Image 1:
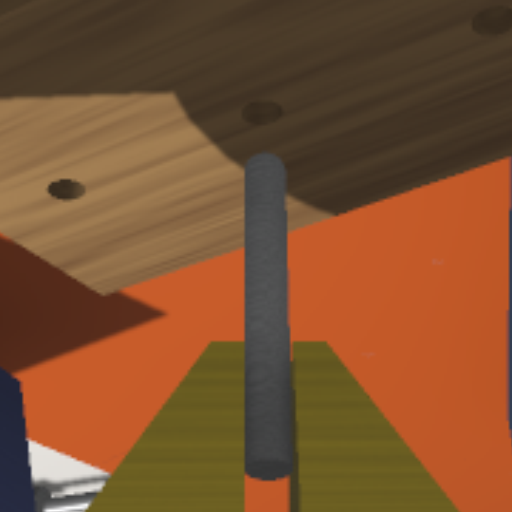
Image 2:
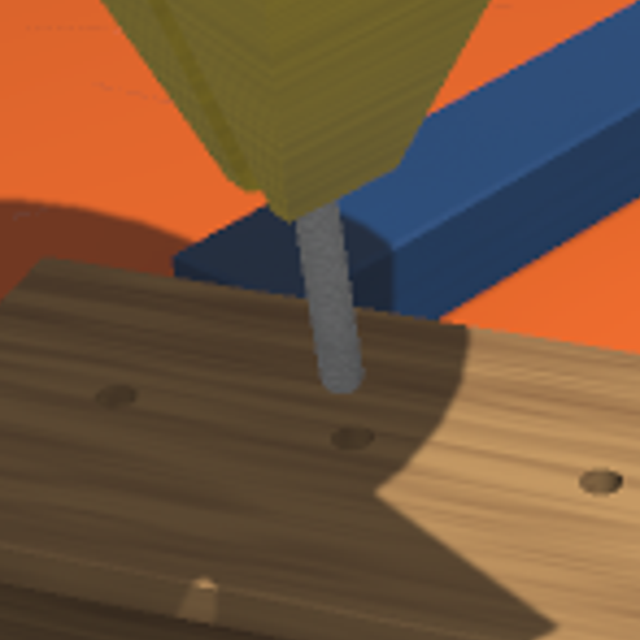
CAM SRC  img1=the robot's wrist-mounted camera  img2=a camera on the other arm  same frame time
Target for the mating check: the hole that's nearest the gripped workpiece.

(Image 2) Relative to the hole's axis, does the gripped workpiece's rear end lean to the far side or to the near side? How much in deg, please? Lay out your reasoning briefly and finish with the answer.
Leading end at [344, 389]
20 mm back along its center line: [318, 223]
If it were straight, that would be at [329, 211]
The difference has a component of 9.8 px to the near side
At about 5.22 px/mm, that's 9.8 / 5.22 = 1.9 mm
Its rear end leans asin(1.9 / 20) = 5° that way, so its leading end points to the far side
So: 5 degrees to the near side
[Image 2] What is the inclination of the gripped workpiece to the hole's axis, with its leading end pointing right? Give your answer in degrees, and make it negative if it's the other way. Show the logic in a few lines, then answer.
Leading end at [344, 389]
20 mm back along its center line: [318, 223]
If it were straight, that would be at [329, 211]
The difference has a component of 12.3 px left
At about 10.6 px/mm, that's 12.3 / 10.6 = 1.2 mm
Its rear end leans asin(1.2 / 20) = 3° that way, so its leading end points right
So: 3
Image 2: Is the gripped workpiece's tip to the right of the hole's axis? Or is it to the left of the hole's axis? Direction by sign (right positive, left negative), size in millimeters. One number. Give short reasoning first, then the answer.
Leading end at [344, 389], hole at [352, 438]
Gap along the axis ≈ 6.1 mm
Pushed straight in, it lands at [348, 440]
Its miss has a component of 4.6 px left
Scale that way ≈ 10.0 px/mm
Offset = 4.6 / 10.0 = 0.5 mm
So: -0.5
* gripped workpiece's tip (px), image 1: [264, 157]
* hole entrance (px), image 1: [261, 112]
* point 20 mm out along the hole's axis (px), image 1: [272, 279]
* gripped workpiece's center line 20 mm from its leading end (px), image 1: [266, 322]
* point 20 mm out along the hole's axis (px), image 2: [338, 265]
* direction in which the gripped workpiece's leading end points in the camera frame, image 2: [0.08, 0.71, 0.70]
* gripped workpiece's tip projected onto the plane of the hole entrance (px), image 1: [261, 109]
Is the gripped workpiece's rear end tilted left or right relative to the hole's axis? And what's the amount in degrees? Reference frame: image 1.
2 degrees left
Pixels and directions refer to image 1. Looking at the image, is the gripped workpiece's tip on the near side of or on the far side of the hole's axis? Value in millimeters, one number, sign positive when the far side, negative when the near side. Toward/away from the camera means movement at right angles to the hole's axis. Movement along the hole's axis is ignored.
-0.6
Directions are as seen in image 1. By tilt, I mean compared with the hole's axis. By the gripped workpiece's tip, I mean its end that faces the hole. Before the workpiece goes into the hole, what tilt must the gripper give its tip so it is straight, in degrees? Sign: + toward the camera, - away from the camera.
+6°
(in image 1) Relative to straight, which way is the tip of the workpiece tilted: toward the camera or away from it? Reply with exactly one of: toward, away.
away
